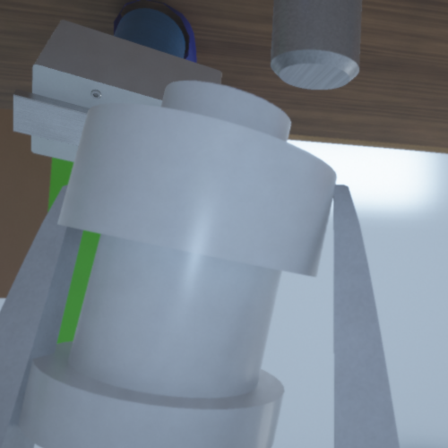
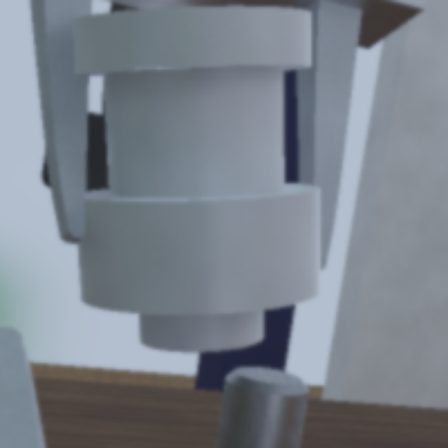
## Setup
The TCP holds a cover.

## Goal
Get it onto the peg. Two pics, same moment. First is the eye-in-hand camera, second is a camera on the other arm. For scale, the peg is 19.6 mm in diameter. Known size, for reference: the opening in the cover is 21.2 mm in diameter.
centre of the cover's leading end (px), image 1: (230, 108)
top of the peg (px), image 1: (314, 77)
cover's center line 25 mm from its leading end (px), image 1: (204, 218)
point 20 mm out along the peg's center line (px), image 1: (310, 167)
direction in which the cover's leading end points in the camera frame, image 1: [0.20, -0.97, 0.11]
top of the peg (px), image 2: (268, 375)
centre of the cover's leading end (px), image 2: (201, 339)
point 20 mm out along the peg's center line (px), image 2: (281, 290)
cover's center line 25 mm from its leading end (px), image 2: (198, 226)
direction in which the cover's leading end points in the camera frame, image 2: [0.03, 0.96, 0.28]
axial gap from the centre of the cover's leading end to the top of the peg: 7.7 mm
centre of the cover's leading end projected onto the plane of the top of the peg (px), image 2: (196, 372)
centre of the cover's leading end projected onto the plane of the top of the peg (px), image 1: (232, 73)

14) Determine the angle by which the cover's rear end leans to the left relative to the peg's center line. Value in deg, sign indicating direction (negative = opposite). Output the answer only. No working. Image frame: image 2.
+9

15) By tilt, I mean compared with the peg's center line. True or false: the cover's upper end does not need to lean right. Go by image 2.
false

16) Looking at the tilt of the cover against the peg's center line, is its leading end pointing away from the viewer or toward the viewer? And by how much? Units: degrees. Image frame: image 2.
1 deg away

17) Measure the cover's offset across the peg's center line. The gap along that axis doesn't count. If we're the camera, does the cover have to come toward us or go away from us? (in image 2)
away from us

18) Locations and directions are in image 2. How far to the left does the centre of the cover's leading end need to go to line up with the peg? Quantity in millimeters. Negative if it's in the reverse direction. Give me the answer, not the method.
-16.3
